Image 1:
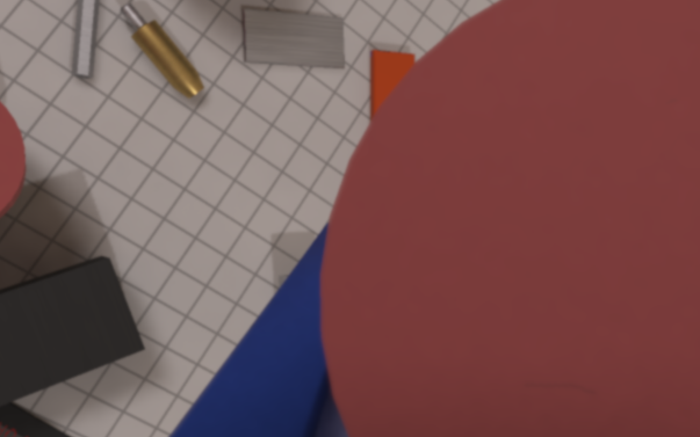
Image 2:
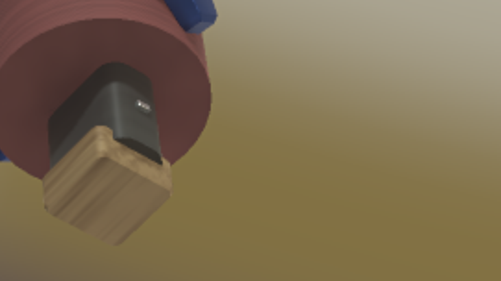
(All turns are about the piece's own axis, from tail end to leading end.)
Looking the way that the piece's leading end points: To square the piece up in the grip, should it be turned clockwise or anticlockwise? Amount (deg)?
11° anticlockwise
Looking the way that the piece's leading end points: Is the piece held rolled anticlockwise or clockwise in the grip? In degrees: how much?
11° clockwise
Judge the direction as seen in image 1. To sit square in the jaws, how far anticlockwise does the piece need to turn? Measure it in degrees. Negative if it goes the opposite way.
11
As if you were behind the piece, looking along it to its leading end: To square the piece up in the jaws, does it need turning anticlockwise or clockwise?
Anticlockwise
